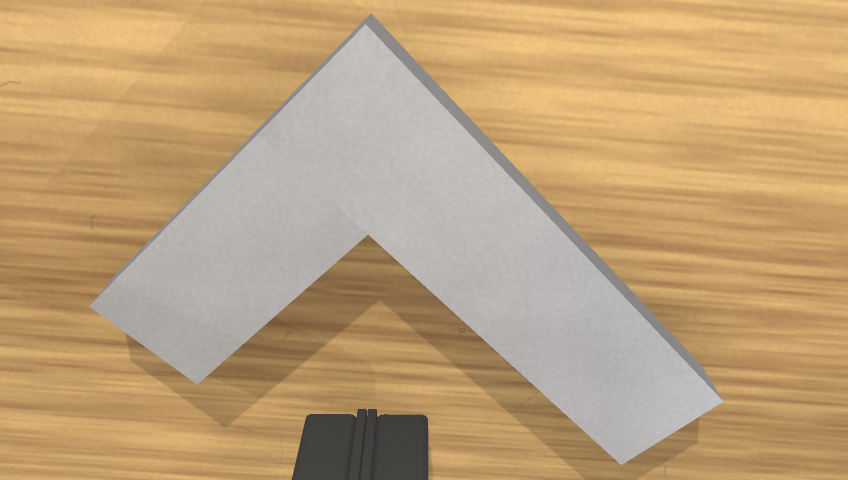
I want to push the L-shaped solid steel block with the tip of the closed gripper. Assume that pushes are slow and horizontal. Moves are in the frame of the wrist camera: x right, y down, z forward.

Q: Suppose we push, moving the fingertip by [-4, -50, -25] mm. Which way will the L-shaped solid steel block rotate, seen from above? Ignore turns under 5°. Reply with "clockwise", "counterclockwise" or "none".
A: clockwise
